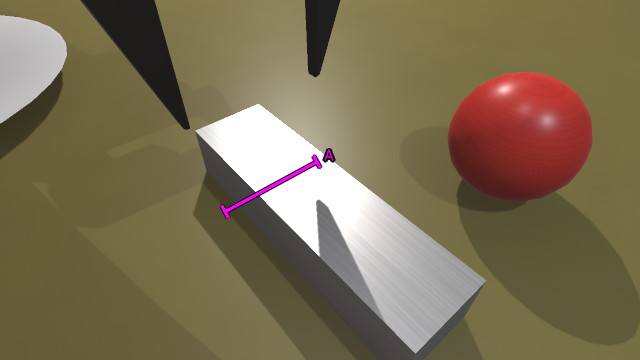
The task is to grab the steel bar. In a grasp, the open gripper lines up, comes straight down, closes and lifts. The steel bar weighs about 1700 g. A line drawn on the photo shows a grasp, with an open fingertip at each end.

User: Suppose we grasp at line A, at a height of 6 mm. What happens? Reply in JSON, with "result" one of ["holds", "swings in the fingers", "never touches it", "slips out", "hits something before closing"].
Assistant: {"result": "swings in the fingers"}
